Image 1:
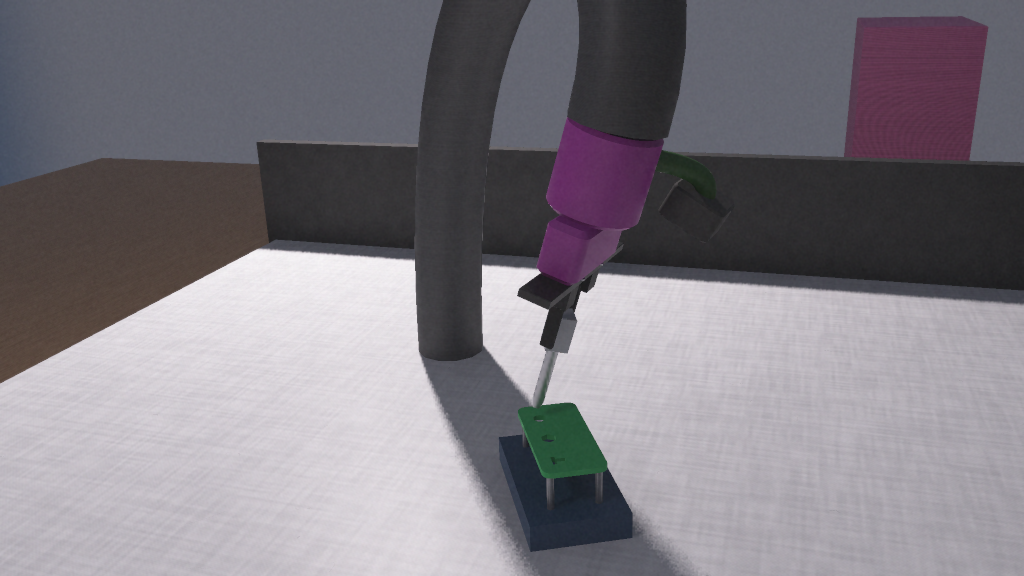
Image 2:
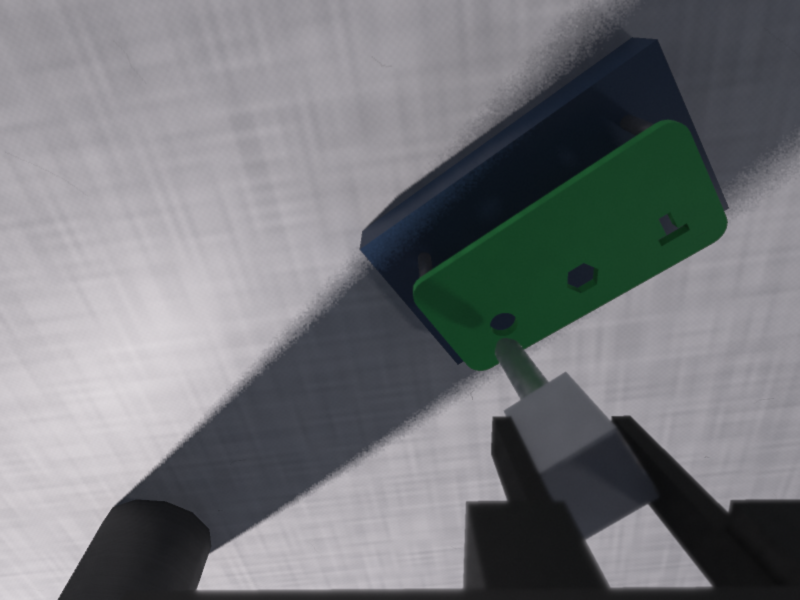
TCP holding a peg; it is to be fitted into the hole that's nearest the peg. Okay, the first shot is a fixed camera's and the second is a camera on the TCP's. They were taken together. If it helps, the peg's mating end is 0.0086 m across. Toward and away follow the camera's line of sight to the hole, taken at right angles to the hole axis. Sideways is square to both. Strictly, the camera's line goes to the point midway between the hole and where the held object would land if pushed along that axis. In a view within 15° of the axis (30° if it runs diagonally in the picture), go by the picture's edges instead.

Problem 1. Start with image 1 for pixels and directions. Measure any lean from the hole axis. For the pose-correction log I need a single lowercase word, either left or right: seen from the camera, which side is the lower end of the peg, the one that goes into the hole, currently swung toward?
left

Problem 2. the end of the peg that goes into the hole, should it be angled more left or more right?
right

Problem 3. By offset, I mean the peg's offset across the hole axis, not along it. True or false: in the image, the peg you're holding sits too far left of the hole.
True

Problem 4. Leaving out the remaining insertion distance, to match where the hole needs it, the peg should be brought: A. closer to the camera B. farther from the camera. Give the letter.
A

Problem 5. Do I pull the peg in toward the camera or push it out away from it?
Pull it in toward the camera, 2.2 mm.

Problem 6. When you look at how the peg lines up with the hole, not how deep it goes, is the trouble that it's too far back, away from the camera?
Yes

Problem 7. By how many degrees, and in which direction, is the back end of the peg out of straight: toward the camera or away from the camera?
7.0°, toward the camera

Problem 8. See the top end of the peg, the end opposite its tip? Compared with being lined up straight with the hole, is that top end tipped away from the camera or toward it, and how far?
Toward the camera, 7.0 degrees.

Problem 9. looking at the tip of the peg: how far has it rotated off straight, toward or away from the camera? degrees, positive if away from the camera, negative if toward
+7.0°
